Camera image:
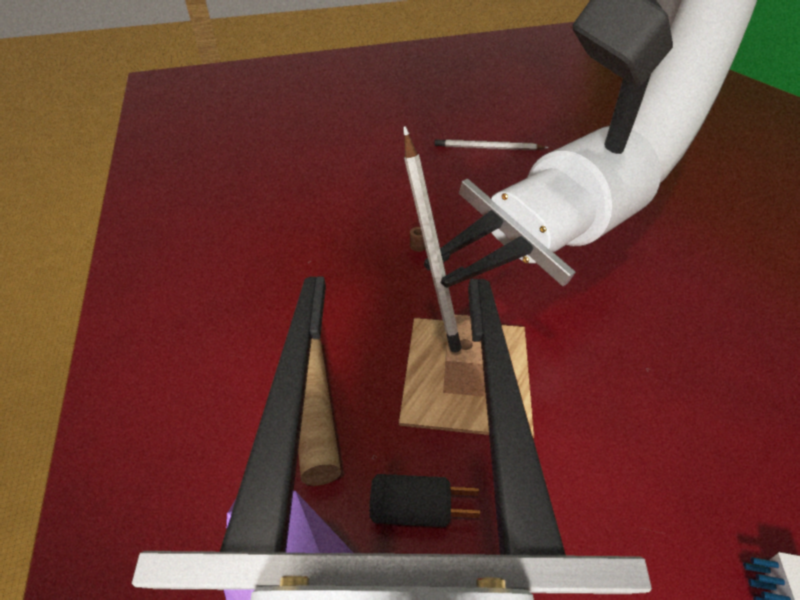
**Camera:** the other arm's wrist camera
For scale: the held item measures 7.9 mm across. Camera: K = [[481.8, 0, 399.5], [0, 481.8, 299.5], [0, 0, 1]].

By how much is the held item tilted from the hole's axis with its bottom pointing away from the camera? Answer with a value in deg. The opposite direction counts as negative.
-11.4
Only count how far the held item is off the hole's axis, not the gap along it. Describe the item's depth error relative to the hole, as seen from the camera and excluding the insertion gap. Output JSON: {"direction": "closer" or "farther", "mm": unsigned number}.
{"direction": "closer", "mm": 8}
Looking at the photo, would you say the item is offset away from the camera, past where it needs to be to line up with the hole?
No
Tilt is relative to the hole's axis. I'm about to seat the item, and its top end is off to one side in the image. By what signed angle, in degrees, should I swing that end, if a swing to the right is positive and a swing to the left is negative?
15.4°
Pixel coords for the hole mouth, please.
(465, 344)
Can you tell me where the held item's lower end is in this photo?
(456, 349)
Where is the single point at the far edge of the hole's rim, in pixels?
(465, 339)
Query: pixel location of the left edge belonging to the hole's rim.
(458, 343)
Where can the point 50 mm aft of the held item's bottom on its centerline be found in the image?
(440, 283)
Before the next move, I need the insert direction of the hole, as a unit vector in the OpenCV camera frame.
[0.01, 0.73, 0.69]
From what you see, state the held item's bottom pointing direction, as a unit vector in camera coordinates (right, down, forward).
[0.24, 0.85, 0.48]
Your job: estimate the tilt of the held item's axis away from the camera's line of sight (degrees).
54.2°
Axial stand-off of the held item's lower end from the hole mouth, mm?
3 mm
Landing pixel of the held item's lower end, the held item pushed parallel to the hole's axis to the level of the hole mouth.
(455, 352)
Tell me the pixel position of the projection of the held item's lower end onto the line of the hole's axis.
(465, 341)
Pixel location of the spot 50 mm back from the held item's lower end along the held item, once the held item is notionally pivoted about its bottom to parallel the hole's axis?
(461, 293)
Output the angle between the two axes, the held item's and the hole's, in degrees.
19.0°
